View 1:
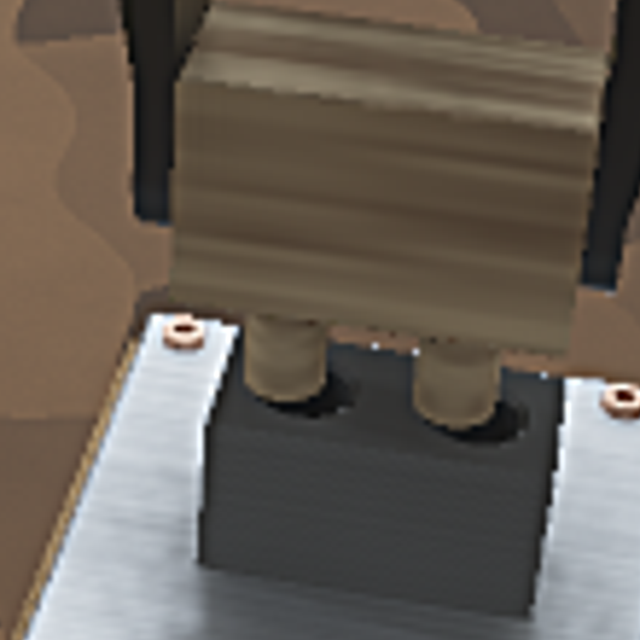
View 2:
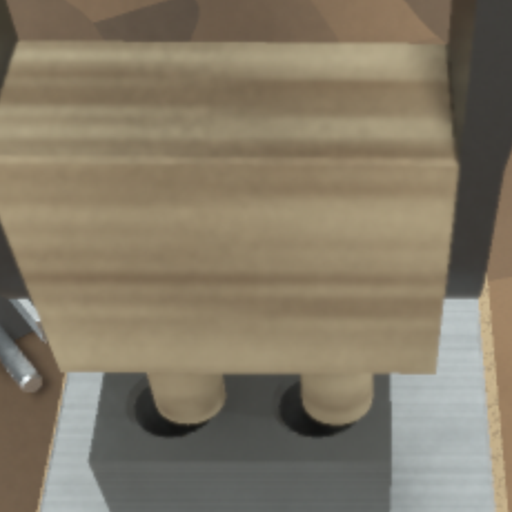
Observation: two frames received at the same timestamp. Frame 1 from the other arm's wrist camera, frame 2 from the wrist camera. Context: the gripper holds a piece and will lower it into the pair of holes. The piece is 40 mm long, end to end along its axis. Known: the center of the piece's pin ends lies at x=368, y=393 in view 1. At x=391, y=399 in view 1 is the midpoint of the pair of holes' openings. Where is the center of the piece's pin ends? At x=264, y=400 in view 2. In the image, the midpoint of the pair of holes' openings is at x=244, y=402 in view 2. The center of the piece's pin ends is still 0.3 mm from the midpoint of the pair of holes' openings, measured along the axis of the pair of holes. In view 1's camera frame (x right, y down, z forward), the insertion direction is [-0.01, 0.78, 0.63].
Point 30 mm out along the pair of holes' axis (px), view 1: x=417, y=156
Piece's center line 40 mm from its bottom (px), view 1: x=397, y=66
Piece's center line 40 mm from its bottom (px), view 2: x=226, y=101
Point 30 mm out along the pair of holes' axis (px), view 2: x=210, y=204
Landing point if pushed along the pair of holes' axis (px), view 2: x=264, y=401
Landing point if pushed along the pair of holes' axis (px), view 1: x=368, y=396

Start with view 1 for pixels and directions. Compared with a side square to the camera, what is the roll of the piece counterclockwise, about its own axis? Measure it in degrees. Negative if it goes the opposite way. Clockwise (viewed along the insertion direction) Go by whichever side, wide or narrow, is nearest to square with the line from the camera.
-5

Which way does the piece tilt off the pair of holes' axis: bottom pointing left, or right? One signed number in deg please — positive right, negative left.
1

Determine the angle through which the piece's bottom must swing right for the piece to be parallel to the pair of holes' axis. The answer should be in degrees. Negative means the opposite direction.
-1

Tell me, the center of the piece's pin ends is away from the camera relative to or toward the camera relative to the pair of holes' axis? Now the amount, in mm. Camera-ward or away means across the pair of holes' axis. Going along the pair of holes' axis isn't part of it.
Away, 0.1 mm

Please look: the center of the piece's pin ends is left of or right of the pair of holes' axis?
Left

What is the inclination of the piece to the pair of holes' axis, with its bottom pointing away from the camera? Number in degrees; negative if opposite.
1
